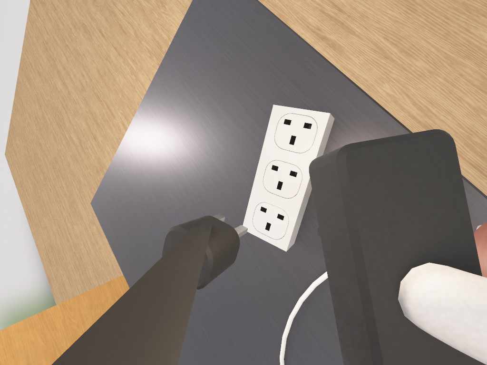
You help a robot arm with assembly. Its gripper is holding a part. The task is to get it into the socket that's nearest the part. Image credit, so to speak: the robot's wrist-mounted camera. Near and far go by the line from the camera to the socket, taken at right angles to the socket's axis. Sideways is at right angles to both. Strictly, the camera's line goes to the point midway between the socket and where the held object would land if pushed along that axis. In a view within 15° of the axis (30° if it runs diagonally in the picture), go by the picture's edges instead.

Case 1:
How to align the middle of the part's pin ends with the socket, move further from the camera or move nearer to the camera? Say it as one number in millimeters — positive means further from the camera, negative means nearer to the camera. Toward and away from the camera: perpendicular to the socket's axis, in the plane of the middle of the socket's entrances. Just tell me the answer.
+4.9
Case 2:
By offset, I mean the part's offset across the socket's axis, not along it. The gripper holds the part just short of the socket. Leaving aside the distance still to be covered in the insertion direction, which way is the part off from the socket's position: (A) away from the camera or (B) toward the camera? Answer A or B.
B
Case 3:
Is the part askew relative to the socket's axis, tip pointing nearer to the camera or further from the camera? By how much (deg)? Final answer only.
Further, 4°
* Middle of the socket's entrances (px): (269, 220)
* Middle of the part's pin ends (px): (229, 233)
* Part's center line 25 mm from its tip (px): (211, 243)
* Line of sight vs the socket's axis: 28°
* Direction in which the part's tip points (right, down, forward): [0.46, -0.07, 0.88]
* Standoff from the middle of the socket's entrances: 80.2 mm
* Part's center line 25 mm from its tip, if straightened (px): (209, 243)
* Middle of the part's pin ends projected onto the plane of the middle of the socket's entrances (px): (270, 213)
